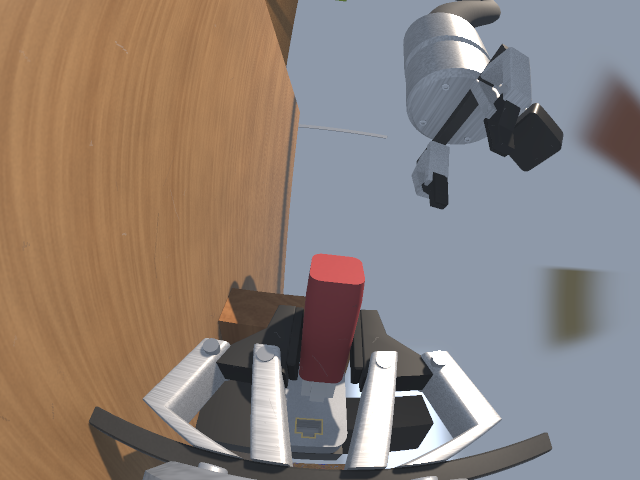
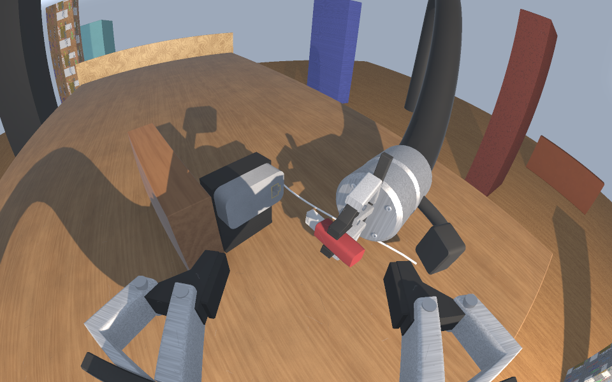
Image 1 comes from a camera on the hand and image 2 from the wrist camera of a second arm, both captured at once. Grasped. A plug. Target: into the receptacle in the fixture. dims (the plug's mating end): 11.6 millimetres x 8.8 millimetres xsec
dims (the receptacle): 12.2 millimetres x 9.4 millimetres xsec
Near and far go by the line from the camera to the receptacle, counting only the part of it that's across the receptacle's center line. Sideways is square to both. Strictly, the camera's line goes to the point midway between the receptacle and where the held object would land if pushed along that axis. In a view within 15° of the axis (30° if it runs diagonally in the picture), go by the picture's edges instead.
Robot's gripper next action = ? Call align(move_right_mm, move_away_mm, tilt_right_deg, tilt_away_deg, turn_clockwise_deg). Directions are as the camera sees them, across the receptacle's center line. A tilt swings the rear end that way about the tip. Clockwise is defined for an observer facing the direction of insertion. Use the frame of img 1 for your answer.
align(0.3, -2.1, 2, -9, -3)
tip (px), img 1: [317, 390]
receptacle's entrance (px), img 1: [309, 426]
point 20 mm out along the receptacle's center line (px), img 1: [312, 413]
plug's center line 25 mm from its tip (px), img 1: [324, 346]
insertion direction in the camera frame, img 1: [-0.12, 0.84, 0.53]
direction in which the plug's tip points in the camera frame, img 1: [-0.12, 0.91, 0.40]
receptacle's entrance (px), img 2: [275, 190]
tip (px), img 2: [308, 215]
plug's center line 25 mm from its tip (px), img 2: [329, 234]
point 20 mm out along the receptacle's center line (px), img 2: [291, 201]
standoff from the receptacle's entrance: 42.2 mm
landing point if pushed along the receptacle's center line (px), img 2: [273, 191]
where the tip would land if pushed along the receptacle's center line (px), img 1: [309, 422]
